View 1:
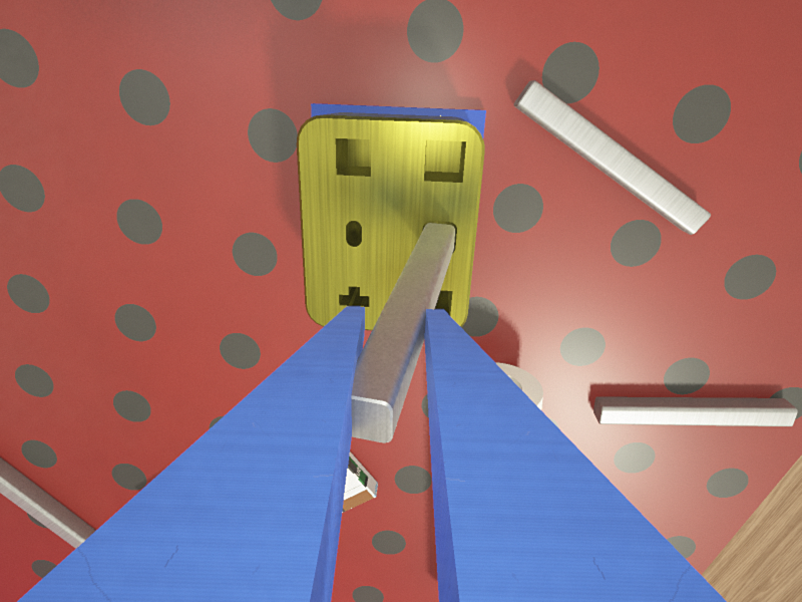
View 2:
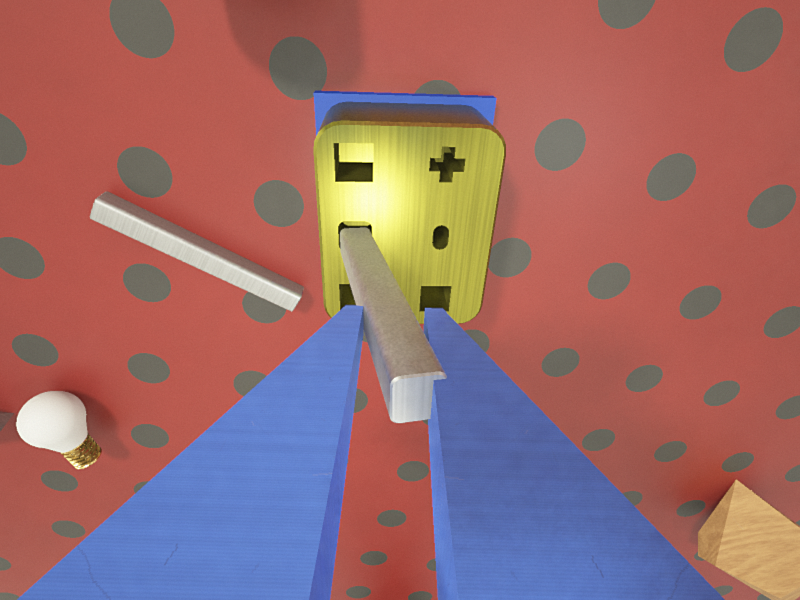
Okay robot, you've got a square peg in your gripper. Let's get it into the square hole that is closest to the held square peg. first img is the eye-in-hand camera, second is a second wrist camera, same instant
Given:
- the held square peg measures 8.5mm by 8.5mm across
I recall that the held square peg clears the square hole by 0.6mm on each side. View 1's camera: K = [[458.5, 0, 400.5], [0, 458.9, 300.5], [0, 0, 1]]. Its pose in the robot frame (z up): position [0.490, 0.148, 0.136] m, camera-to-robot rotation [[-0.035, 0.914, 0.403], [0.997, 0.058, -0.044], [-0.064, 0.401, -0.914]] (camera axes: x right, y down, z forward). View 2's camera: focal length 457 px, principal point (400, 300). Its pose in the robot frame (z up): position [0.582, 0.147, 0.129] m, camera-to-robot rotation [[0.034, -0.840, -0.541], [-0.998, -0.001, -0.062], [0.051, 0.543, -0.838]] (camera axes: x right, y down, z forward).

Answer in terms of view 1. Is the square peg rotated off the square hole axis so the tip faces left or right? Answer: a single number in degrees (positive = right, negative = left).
10

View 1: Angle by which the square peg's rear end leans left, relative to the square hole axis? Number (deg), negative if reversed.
10

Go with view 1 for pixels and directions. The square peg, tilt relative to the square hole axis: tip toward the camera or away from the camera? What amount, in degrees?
6 deg toward

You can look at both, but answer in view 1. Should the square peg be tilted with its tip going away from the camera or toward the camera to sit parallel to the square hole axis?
Away
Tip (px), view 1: (439, 237)
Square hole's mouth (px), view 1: (439, 238)
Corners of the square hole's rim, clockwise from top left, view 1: (423, 220), (457, 222), (455, 255), (421, 253)
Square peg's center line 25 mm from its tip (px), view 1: (422, 278)
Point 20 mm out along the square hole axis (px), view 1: (440, 260)
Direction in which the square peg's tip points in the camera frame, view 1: [0.23, -0.50, 0.84]
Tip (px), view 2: (355, 242)
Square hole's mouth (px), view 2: (355, 236)
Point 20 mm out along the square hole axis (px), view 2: (353, 271)
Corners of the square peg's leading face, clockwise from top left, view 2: (339, 228), (370, 226), (370, 255), (340, 257)
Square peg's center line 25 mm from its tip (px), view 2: (369, 276)
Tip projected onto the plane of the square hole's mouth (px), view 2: (355, 239)
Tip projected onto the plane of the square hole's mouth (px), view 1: (439, 235)

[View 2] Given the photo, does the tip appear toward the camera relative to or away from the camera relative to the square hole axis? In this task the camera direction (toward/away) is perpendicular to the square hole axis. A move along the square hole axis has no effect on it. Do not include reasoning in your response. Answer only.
Away

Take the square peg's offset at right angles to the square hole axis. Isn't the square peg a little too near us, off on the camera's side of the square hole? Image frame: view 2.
No
